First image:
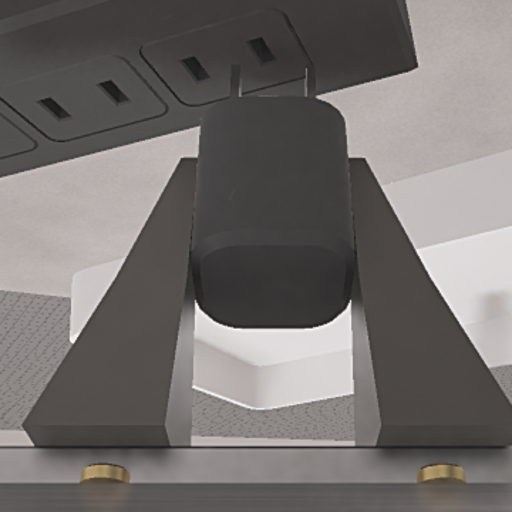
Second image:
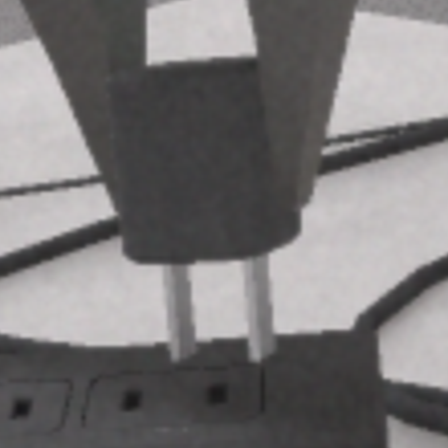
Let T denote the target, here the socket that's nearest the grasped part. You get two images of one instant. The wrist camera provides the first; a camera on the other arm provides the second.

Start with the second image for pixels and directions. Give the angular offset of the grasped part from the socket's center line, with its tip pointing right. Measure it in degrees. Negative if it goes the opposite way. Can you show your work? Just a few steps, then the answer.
Tip at x=223, y=358
30 mm back along its center line: x=205, y=153
If it were straight, that would be at x=205, y=161
The difference has a component of 1.5 px right
At about 7.02 px/mm, that's 1.5 / 7.02 = 0.2 mm
Its back end leans asin(0.2 / 30) = 0° that way
Final answer: 0

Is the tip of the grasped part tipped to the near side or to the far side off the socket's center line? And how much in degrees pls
near side, 11°

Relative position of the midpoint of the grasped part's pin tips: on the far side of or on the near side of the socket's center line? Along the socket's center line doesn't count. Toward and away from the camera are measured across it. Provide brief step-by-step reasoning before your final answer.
The second image: tip at x=223, y=358, socket at x=174, y=396
The first image: tip at x=273, y=76, socket at x=229, y=61
Let g be the gap along the axis, d the offset away from the second image's camera, and s the offset to the right in the second image
s ≈ 7.8 mm
In the second image it looks 4.8 mm out along the axis: 0.92 g + 0.38 d - 0.01 s = 4.8
In the first image it looks 3.0 mm out along the axis: 0.8 g - 0.54 d - 0.25 s = 3.0
Solving: g = 5.6 mm, d = -0.8 mm
Final answer: near side

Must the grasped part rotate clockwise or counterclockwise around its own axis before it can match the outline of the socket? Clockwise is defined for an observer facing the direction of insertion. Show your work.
Across its tip, its midline runs from x=179, y=359 to x=268, y=358
Matched to the socket, that would run from x=175, y=362 to x=271, y=354
So it's rolled about 20° clockwise
Final answer: counterclockwise
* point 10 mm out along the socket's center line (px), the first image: x=231, y=108
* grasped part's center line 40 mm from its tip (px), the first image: x=273, y=273
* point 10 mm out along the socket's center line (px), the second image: x=168, y=334
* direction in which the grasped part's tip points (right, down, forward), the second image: [0.09, 0.96, 0.26]
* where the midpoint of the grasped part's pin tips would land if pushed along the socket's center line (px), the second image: x=226, y=393
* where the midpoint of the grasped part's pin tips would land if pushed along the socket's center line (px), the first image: x=270, y=50
